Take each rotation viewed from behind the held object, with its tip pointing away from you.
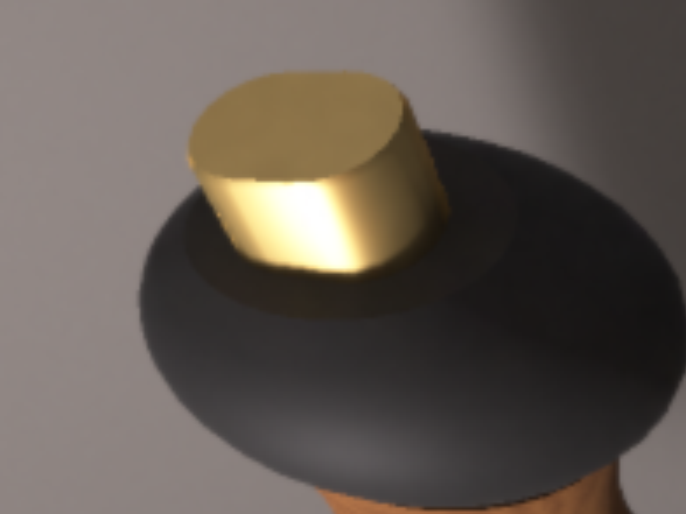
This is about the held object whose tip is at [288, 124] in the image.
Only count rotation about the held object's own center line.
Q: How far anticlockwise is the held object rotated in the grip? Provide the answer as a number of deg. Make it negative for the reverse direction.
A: +25
